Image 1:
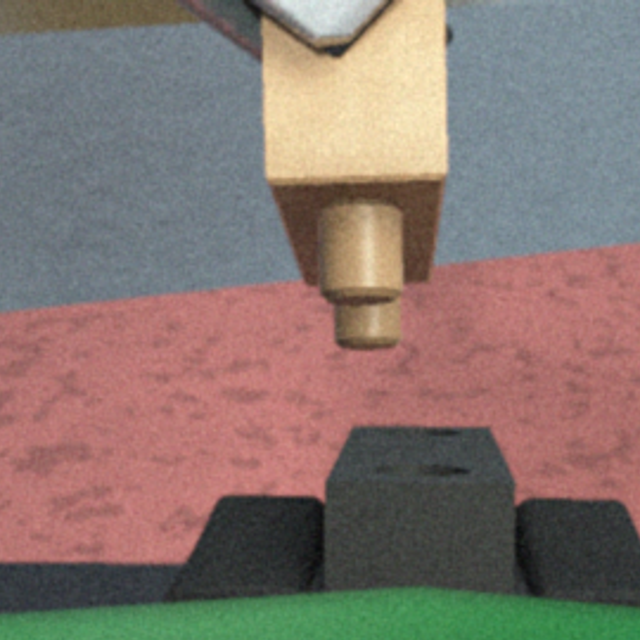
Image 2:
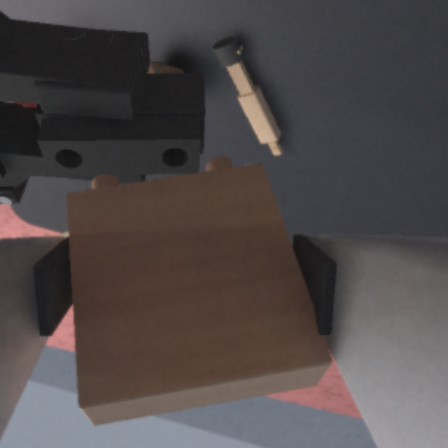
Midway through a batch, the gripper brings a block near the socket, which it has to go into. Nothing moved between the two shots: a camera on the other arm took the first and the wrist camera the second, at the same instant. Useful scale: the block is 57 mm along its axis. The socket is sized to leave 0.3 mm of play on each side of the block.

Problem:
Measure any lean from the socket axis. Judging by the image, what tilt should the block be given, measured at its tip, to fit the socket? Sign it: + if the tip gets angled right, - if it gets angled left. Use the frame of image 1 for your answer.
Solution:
-2°

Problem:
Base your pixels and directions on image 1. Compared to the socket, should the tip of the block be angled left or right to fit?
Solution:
Left.
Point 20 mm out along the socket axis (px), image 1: (425, 202)
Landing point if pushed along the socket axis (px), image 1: (364, 435)
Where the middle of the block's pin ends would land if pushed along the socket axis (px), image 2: (162, 143)
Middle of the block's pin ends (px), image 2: (162, 172)
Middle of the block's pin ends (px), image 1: (364, 326)
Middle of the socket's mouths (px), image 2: (121, 158)
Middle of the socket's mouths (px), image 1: (421, 449)

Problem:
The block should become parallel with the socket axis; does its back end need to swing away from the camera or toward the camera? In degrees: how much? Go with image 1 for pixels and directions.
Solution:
Toward, 10°
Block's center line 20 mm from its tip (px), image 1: (360, 101)

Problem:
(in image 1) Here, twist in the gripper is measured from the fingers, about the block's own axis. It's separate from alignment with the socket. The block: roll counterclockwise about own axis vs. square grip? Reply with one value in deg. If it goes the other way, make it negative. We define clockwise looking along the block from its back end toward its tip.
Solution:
1
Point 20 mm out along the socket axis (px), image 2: (117, 218)
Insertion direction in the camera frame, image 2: [0.00, -0.87, 0.49]

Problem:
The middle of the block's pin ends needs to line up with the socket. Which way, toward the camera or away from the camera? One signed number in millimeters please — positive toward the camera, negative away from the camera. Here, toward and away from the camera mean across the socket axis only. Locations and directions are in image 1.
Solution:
12

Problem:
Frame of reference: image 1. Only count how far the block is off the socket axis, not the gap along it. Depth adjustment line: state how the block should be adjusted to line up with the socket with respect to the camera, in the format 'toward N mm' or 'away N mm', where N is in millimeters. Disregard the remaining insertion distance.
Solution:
toward 12 mm
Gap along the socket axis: 10 mm

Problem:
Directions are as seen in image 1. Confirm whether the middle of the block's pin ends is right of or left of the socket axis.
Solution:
Left

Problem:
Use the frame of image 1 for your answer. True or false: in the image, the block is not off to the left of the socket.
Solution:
False
